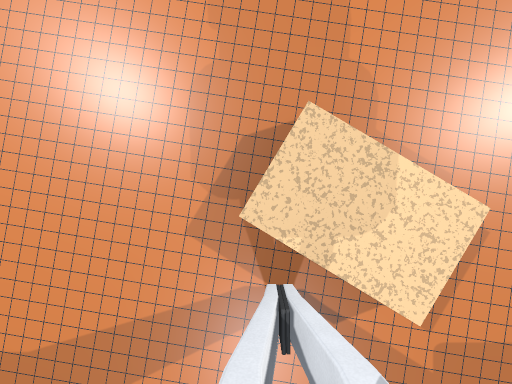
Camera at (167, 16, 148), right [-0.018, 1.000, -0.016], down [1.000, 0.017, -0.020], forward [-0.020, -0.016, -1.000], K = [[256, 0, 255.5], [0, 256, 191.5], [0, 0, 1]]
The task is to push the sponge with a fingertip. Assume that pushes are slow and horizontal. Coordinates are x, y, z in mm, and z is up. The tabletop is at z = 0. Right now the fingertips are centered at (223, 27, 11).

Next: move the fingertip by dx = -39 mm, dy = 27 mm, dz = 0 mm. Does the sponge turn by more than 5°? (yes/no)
no

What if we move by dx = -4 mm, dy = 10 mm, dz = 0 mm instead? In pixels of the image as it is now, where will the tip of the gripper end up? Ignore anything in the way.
(298, 294)
